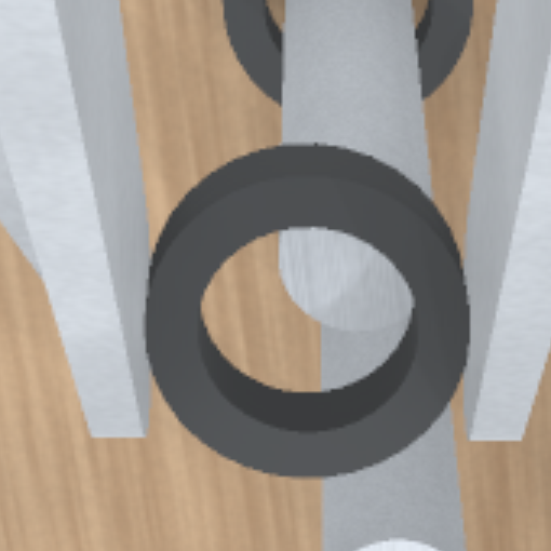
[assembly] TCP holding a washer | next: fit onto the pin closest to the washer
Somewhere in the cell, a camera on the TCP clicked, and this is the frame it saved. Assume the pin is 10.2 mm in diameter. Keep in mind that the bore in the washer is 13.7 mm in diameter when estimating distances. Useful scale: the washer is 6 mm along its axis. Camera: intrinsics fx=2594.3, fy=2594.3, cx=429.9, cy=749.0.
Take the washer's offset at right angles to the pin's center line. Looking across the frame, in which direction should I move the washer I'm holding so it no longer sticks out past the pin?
To the right.

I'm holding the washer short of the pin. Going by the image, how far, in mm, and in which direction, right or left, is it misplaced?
3.3 mm, left

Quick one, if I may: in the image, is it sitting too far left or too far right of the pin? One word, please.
left

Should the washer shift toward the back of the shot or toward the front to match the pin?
Toward the front

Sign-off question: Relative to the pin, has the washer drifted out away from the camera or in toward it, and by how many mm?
Out away from the camera, 2.4 mm

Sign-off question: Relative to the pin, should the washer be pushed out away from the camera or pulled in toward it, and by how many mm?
In toward the camera, 2.4 mm
